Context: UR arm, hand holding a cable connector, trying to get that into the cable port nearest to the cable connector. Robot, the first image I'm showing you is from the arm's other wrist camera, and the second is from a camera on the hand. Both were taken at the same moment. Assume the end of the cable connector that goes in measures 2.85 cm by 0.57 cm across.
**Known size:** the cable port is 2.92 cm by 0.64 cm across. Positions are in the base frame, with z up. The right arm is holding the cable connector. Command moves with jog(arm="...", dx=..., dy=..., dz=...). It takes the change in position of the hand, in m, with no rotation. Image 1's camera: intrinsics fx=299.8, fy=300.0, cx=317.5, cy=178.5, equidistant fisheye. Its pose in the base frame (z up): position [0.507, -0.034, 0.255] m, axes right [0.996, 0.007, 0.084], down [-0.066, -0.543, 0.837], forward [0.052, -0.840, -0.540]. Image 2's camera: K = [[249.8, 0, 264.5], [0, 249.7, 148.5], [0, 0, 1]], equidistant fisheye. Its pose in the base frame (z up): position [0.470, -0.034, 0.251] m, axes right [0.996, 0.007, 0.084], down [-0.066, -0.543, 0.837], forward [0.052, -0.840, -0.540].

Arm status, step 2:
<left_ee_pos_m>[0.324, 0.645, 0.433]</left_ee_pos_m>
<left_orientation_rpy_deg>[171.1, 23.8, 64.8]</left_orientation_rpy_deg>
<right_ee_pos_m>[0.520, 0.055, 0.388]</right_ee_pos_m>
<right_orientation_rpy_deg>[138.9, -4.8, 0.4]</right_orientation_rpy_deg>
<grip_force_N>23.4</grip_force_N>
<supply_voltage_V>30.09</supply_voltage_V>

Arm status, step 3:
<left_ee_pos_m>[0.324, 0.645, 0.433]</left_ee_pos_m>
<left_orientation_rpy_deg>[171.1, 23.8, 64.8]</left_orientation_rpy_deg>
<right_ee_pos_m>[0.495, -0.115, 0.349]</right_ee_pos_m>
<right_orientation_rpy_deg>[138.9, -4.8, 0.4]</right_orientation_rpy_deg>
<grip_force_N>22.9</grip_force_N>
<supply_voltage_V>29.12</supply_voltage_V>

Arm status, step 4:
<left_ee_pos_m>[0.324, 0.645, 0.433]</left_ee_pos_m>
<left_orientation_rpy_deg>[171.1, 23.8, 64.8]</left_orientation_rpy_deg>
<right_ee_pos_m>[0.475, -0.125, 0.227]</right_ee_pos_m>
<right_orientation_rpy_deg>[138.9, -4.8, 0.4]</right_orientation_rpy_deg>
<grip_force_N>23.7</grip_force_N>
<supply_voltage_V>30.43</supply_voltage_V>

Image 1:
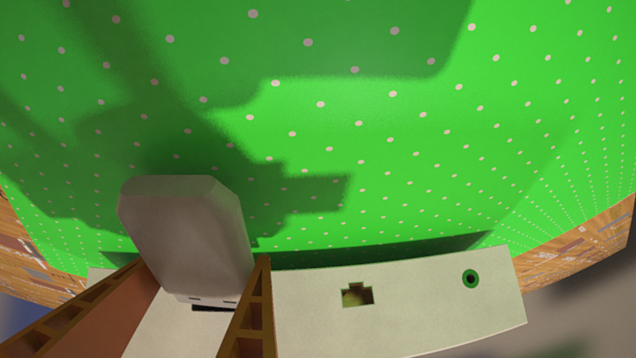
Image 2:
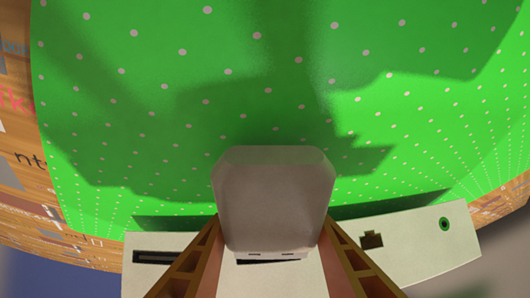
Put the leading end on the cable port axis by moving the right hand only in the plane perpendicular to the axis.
jog(arm="right", dx=0.000, dy=0.000, dz=-0.001)

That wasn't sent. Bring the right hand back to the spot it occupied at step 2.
jog(arm="right", dx=0.045, dy=0.180, dz=0.161)

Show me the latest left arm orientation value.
[171.1, 23.8, 64.8]

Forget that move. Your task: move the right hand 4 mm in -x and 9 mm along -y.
jog(arm="right", dx=-0.004, dy=-0.009, dz=0.000)
